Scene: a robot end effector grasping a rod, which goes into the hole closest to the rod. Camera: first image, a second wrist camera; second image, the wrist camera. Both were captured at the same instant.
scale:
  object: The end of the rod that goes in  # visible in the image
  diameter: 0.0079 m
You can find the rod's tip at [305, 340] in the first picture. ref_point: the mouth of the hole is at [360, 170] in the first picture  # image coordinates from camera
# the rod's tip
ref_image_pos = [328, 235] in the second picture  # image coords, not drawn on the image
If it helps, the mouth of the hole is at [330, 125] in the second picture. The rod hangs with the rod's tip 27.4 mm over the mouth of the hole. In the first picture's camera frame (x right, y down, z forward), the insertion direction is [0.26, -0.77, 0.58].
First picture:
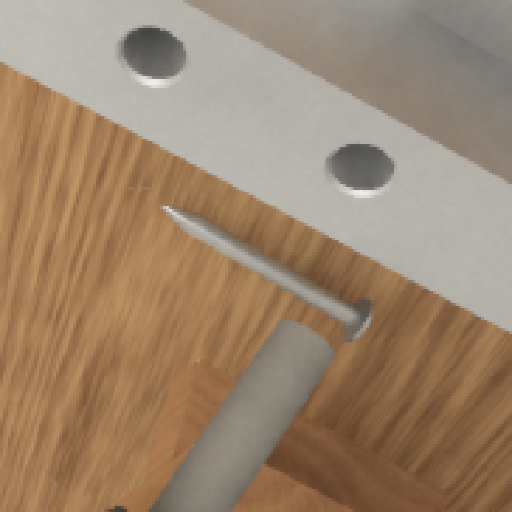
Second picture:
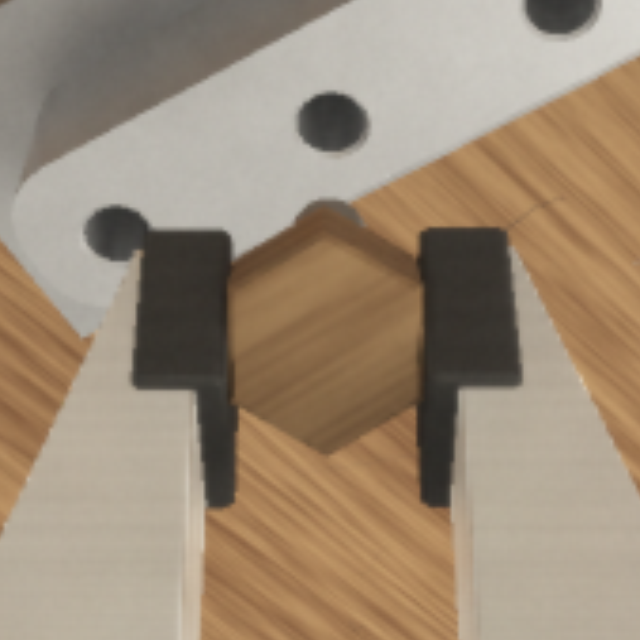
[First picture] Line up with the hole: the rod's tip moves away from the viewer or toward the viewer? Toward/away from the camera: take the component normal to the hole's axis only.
toward
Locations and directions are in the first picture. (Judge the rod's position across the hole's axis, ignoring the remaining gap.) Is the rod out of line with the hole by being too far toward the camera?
No
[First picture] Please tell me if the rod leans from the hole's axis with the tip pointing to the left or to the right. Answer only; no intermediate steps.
right
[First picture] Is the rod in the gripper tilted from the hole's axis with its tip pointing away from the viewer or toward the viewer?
toward
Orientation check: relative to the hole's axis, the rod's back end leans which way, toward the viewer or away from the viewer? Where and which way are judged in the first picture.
away
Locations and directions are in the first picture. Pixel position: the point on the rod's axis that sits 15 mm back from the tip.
[237, 441]
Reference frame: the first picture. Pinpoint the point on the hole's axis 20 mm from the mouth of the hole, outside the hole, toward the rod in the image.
[338, 287]
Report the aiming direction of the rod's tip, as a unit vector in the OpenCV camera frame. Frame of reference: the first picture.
[0.57, -0.78, 0.27]
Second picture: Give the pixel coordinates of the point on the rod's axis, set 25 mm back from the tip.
[327, 279]
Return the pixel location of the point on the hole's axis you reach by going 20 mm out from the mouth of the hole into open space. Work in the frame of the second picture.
[331, 221]
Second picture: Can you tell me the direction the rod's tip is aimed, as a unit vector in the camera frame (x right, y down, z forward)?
[0.03, 0.00, 1.00]
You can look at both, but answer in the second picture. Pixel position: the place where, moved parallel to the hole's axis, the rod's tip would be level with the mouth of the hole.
[327, 102]
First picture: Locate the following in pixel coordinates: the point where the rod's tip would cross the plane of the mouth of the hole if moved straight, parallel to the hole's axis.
[339, 178]
